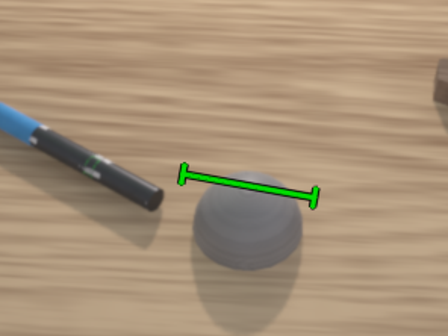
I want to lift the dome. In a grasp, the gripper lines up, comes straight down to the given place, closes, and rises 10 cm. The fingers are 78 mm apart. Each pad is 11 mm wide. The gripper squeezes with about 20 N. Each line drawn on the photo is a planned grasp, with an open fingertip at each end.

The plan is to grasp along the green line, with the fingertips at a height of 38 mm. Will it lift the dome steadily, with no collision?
No
